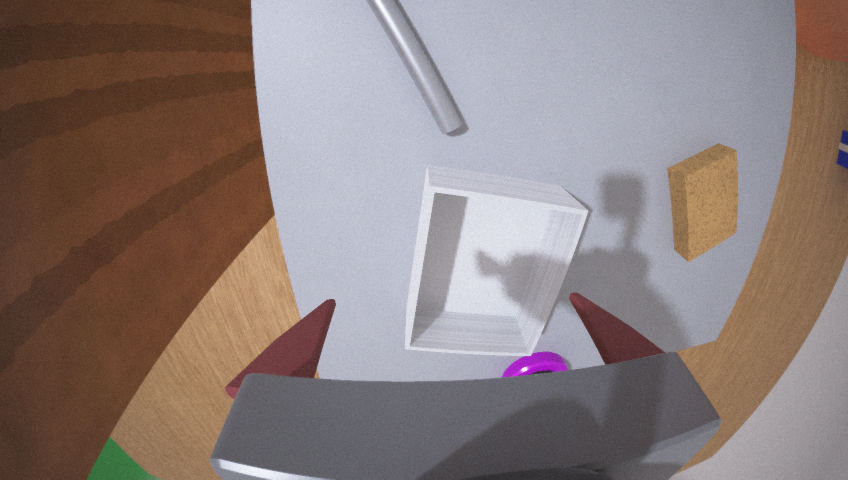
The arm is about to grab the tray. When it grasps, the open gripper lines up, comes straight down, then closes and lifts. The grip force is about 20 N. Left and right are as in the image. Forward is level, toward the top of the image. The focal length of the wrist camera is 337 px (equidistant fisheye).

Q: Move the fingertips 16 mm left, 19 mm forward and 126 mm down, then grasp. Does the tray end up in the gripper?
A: No

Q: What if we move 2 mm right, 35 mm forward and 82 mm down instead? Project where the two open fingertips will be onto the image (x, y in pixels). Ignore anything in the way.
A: (361, 172) and (532, 172)

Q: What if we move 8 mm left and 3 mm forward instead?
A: (316, 295) and (555, 291)
